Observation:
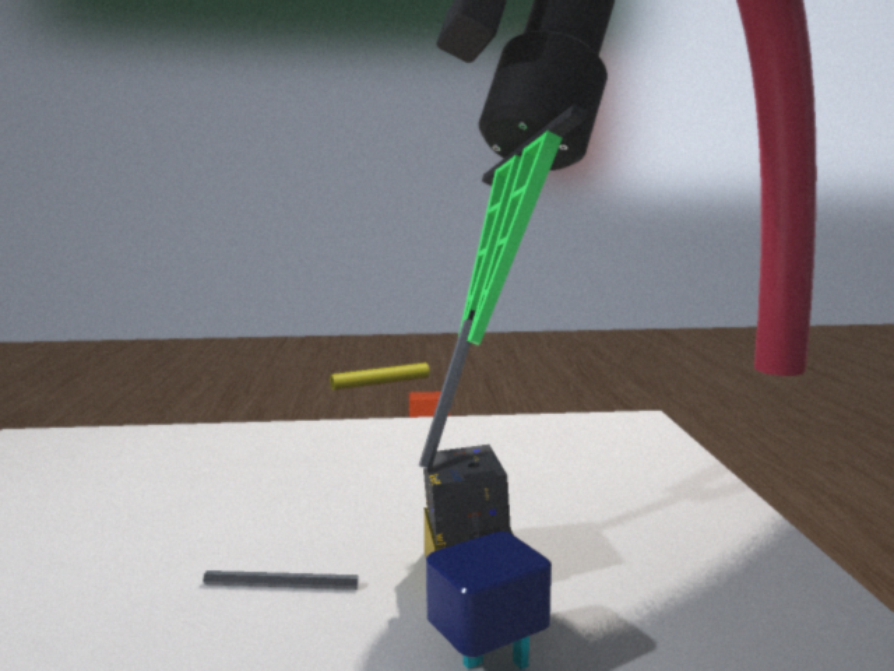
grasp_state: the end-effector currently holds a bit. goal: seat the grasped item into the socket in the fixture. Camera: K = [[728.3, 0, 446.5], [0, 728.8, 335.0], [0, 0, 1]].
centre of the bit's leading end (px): (424, 468)
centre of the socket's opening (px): (474, 465)
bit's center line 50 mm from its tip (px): (453, 374)
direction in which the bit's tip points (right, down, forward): [-0.30, 0.93, -0.22]
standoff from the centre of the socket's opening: 2 mm
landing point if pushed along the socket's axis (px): (424, 471)
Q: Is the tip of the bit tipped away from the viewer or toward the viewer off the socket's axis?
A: toward
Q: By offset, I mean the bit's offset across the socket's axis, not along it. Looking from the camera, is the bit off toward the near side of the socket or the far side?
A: Near side
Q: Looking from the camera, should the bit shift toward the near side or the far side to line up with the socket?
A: Far side
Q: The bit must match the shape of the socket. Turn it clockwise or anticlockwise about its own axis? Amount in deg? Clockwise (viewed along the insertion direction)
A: Can't tell exactly from this view: somewhere between 41.0° clockwise and 6.0° anticlockwise. A closer look or another angle would help.
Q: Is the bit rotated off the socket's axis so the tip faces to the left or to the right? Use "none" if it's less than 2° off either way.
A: left
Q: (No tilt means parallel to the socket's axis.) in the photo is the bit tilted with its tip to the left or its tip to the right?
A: left
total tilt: 33.7°
